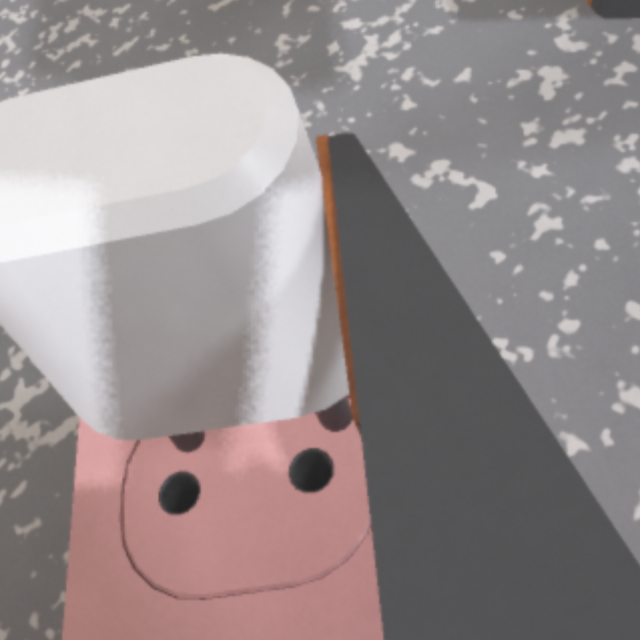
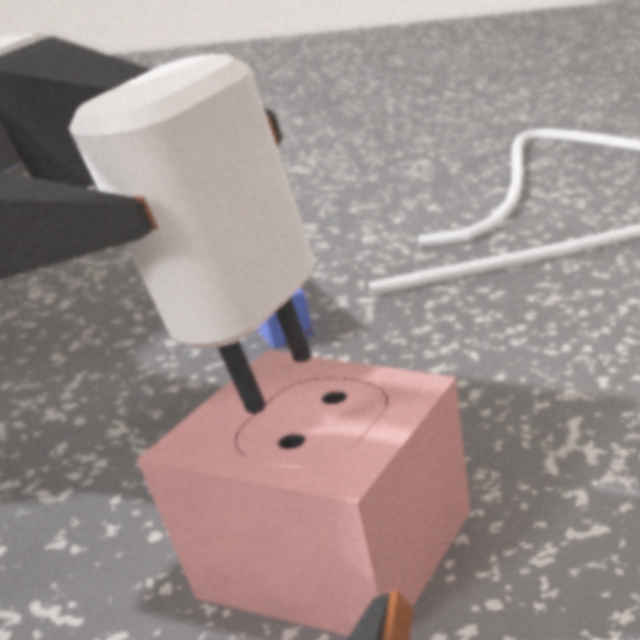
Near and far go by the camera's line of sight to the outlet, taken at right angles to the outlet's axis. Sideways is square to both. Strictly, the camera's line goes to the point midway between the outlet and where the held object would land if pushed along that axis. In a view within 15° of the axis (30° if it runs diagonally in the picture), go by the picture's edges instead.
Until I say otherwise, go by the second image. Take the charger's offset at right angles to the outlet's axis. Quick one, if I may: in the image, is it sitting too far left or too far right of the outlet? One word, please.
left
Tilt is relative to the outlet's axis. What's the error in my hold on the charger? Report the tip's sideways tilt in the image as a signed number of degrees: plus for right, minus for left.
6°
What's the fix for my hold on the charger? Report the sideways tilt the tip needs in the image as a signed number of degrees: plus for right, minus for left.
-6°
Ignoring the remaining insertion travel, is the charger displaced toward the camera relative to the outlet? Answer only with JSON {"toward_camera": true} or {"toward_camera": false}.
{"toward_camera": true}
